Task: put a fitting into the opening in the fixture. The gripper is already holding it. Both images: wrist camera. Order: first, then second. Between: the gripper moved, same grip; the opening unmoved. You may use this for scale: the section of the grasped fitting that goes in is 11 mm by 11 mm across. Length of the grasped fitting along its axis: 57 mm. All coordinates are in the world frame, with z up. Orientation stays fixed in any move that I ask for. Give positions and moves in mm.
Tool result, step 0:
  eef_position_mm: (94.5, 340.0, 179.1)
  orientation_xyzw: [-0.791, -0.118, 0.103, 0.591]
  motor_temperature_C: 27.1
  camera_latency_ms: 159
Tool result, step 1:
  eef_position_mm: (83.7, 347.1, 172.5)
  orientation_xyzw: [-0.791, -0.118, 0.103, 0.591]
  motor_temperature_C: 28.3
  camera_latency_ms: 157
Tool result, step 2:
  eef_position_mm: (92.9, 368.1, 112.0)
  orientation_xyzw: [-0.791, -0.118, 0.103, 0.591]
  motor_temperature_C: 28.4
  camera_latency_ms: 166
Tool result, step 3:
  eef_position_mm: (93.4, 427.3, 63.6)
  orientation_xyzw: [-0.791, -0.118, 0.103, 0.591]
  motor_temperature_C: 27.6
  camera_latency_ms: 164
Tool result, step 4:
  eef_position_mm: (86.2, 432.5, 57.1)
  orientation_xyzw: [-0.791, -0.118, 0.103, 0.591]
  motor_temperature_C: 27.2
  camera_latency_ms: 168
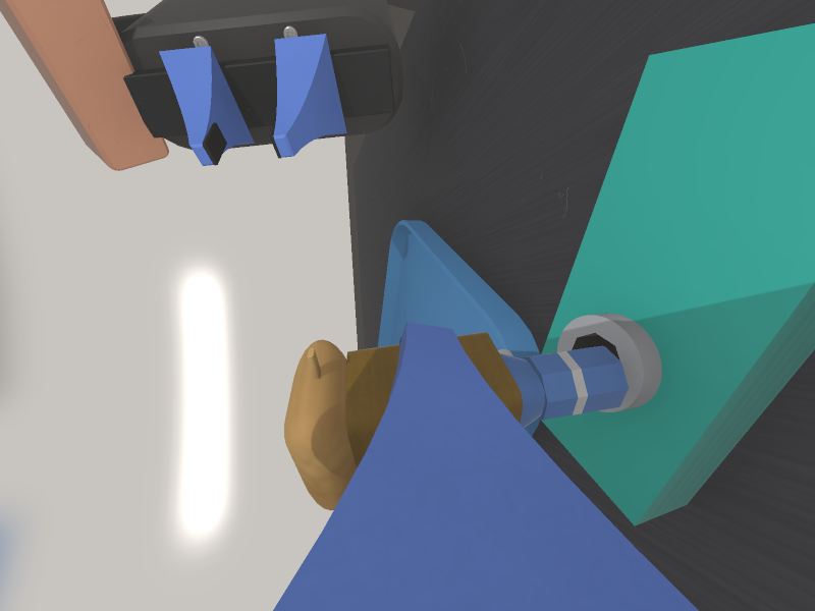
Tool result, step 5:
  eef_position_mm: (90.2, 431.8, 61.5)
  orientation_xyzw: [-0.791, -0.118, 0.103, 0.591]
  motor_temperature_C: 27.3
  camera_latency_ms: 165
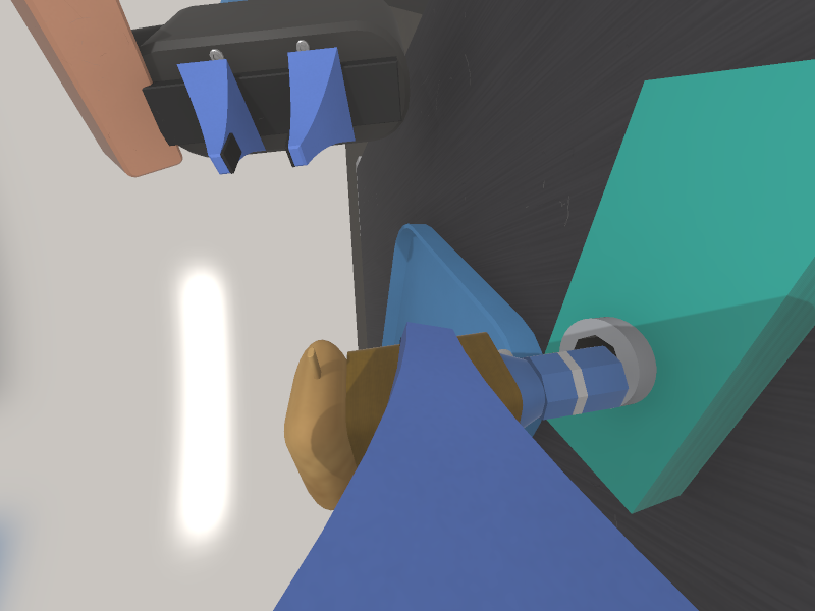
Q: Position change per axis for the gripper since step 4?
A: (4.0, -0.7, 4.4)
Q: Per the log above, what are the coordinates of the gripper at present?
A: (90.2, 431.8, 61.5)
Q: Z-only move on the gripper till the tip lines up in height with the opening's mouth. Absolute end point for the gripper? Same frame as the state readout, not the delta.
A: (90.2, 431.8, 55.5)
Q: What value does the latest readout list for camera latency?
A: 165 ms
